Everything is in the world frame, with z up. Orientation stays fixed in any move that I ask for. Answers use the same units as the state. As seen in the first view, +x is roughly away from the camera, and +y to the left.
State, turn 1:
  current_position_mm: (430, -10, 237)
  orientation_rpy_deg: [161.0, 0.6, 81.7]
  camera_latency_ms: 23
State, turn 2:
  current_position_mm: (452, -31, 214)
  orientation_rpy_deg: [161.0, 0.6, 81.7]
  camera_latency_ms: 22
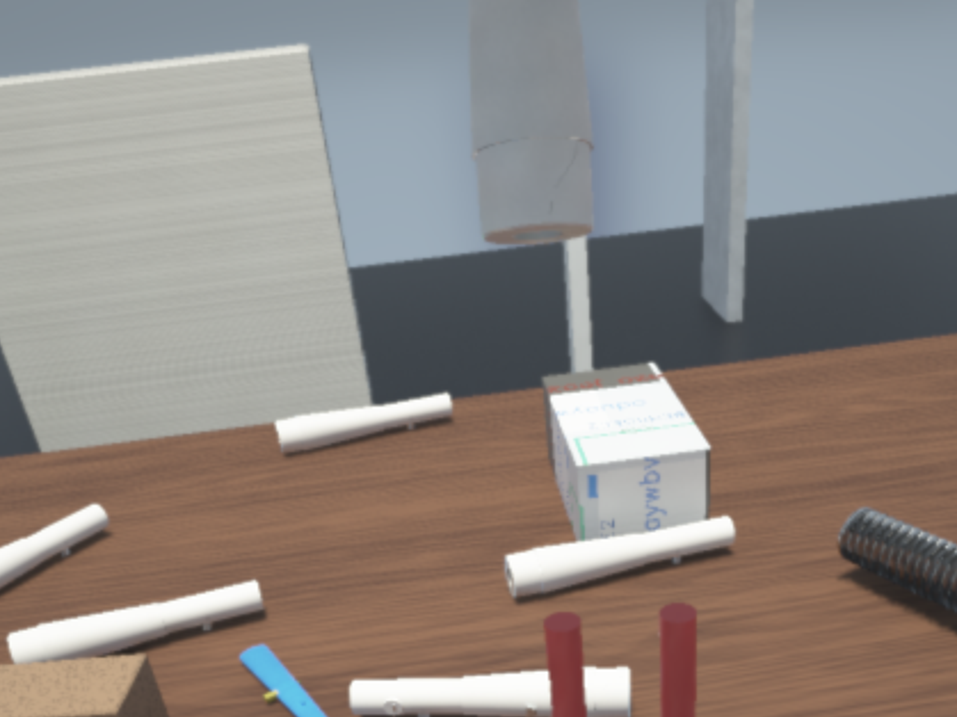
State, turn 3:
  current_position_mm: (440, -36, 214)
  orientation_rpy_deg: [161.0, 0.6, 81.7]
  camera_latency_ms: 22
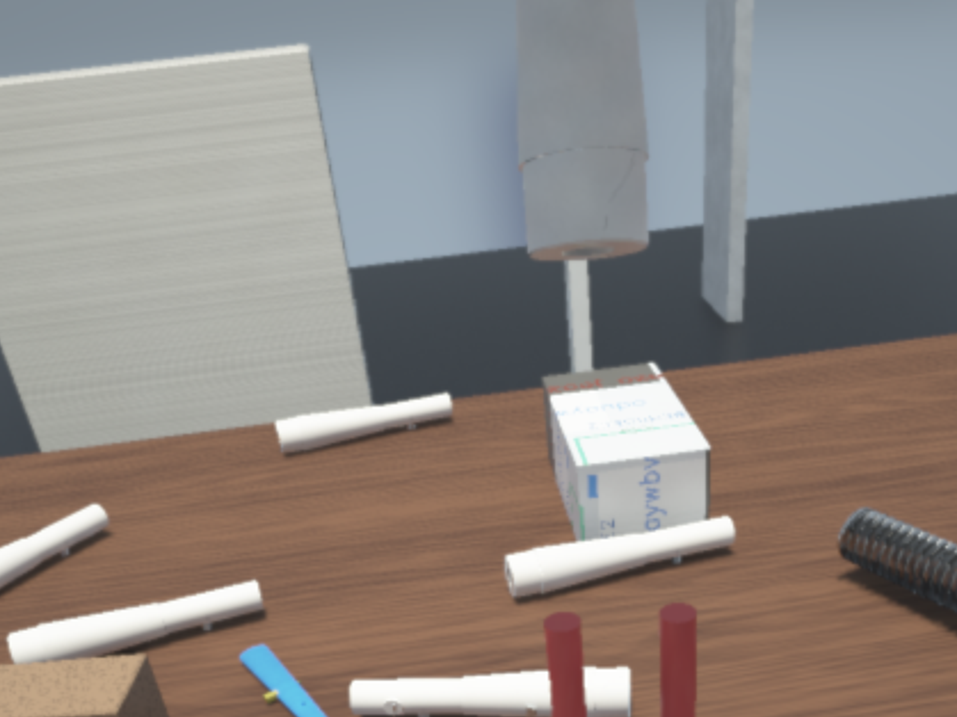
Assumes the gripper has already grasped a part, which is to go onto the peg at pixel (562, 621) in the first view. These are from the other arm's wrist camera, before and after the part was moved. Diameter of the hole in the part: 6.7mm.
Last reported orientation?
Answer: [161.0, 0.6, 81.7]
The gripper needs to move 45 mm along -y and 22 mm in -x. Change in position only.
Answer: (-22, -45, 0)
